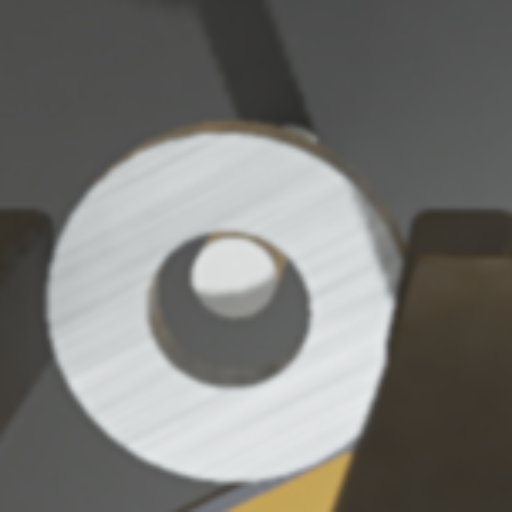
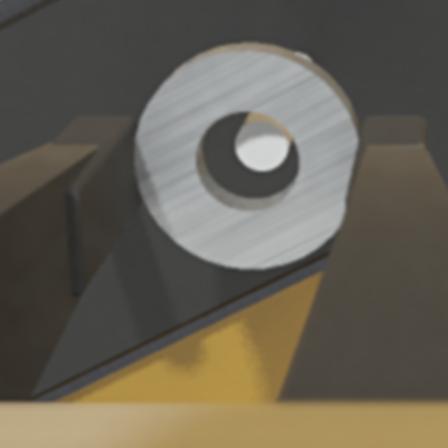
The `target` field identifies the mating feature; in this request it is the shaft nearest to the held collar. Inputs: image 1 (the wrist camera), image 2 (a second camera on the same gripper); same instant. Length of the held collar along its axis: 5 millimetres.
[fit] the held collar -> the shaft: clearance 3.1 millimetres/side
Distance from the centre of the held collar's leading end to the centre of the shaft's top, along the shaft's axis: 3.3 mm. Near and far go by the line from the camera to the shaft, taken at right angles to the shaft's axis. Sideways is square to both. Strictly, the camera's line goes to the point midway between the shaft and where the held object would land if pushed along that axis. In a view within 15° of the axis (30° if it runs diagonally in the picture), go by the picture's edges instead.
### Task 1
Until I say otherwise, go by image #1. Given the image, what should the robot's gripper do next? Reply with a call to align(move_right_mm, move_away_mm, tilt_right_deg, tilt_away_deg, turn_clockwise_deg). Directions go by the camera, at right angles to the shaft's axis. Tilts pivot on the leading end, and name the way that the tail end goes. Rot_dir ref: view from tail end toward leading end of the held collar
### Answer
align(-0.7, 0.1, 0, 0, 0)
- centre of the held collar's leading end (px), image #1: (237, 292)
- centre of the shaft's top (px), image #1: (234, 278)
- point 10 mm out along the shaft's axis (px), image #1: (217, 314)
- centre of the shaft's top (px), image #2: (261, 145)
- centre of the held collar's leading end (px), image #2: (253, 150)
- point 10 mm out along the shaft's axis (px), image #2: (251, 167)
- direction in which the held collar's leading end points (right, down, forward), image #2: [0.00, -0.24, 0.97]
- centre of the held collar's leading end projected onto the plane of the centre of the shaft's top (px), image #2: (256, 143)
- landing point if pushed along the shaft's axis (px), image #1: (242, 280)
